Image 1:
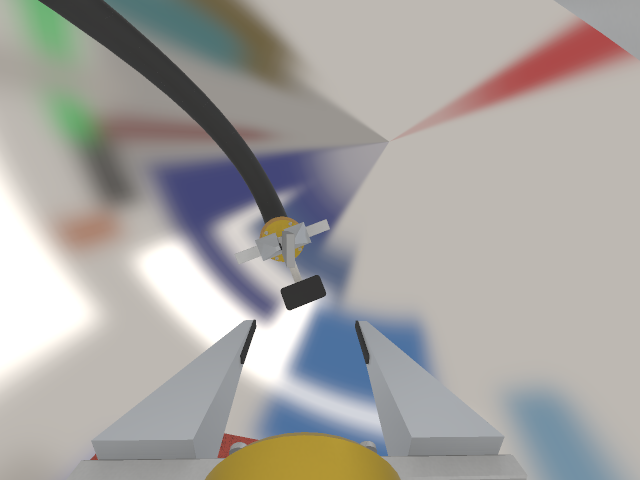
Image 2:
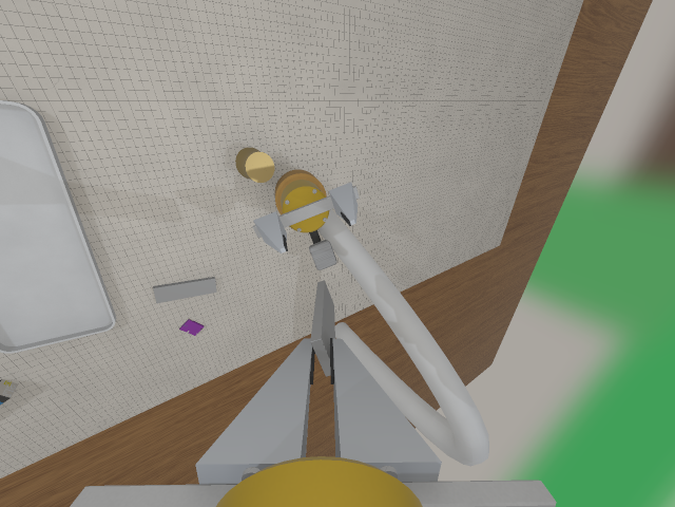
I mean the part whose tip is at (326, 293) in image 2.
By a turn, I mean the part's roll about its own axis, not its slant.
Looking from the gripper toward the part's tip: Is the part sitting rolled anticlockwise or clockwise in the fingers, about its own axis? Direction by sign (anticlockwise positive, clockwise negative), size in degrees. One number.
21
